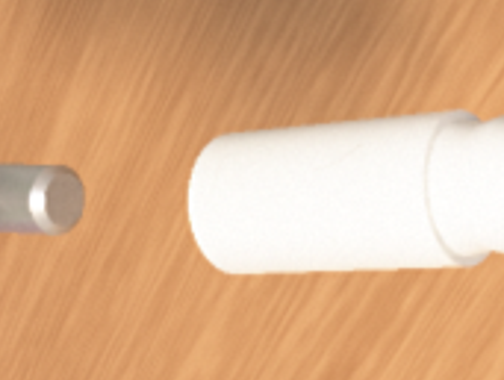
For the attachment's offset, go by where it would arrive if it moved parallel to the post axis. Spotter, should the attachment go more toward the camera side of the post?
Yes
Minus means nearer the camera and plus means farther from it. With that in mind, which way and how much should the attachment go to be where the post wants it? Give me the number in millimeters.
-4 mm
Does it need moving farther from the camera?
No.
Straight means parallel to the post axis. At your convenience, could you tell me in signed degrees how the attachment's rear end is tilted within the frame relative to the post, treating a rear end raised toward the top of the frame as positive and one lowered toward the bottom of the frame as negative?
+4°
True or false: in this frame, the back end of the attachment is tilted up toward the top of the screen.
True
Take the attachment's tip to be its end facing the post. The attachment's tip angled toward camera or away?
toward
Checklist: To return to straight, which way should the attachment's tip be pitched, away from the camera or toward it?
The tip should be pitched 2° away from the camera.
